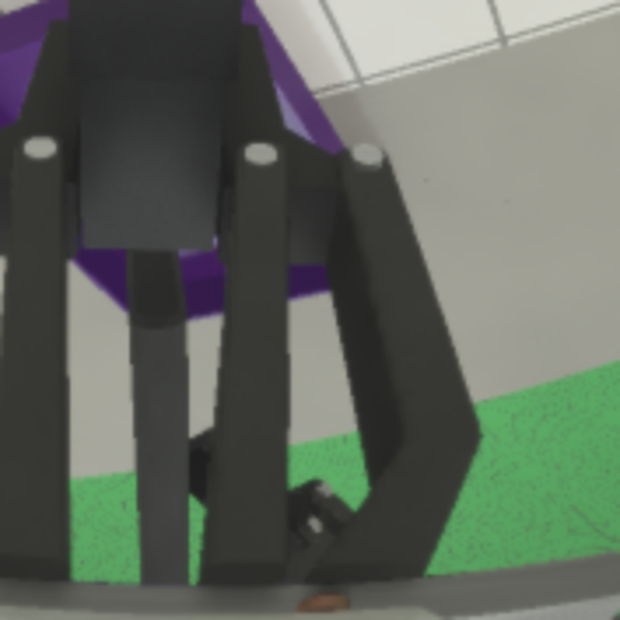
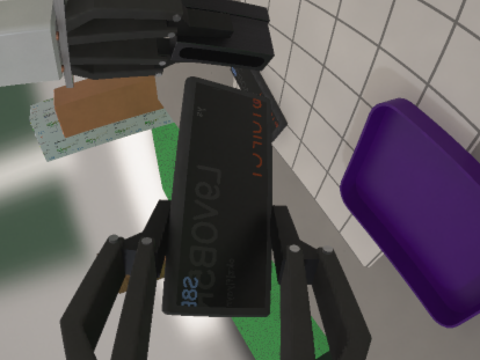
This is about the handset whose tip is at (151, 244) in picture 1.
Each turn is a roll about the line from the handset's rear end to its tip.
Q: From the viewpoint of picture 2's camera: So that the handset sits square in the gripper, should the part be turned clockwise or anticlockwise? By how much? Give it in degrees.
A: Anticlockwise, 22 degrees
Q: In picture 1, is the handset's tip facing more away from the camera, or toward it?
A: Toward
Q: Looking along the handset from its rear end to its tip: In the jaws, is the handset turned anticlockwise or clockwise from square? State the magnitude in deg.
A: Clockwise, 22 degrees
